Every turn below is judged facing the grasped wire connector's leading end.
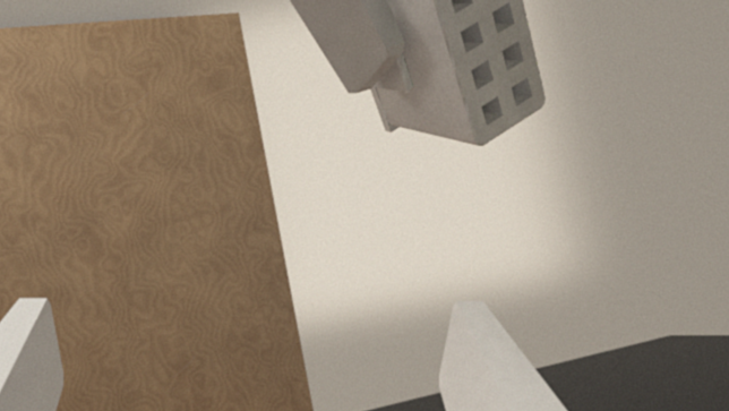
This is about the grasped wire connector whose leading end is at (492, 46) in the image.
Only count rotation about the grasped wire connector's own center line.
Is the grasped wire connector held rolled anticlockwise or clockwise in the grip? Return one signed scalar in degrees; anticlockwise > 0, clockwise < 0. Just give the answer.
+14
